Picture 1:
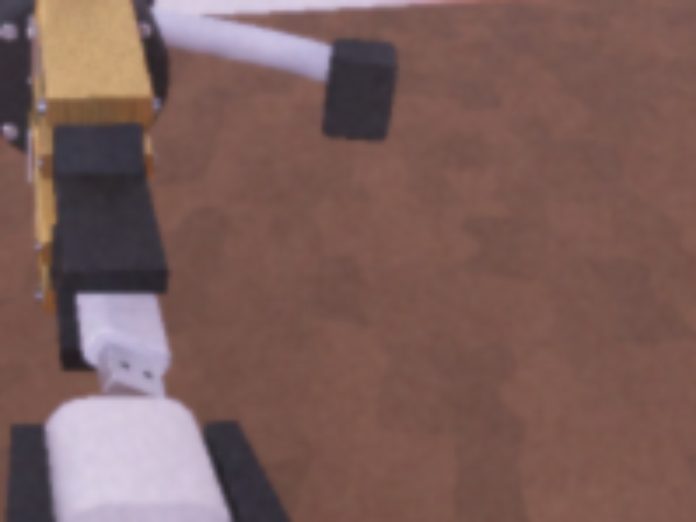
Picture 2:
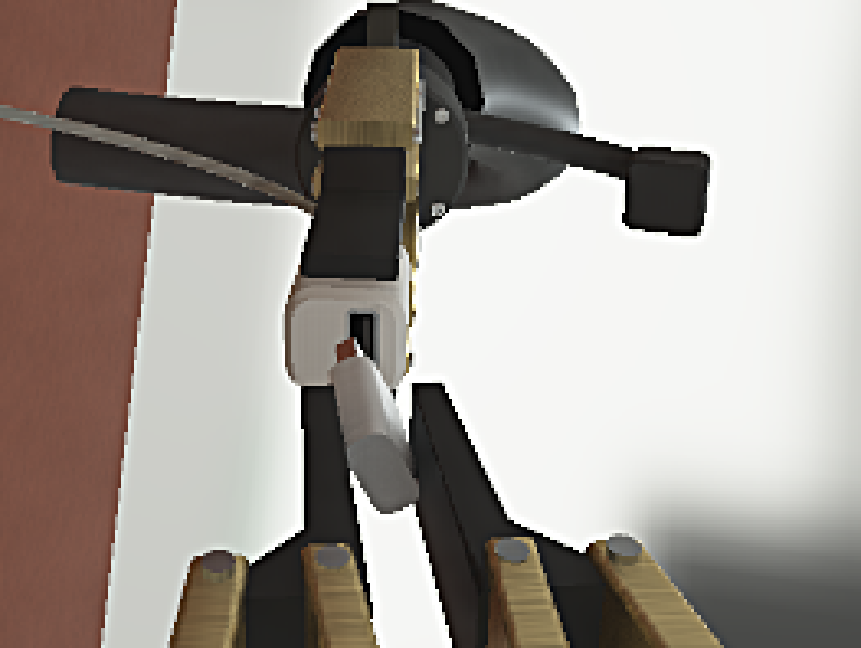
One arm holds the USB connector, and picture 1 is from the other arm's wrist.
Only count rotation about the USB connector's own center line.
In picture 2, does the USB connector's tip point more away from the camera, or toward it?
away
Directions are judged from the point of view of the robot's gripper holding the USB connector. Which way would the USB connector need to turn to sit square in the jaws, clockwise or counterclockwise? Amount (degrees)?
clockwise, 28 degrees
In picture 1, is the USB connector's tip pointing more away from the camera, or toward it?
toward
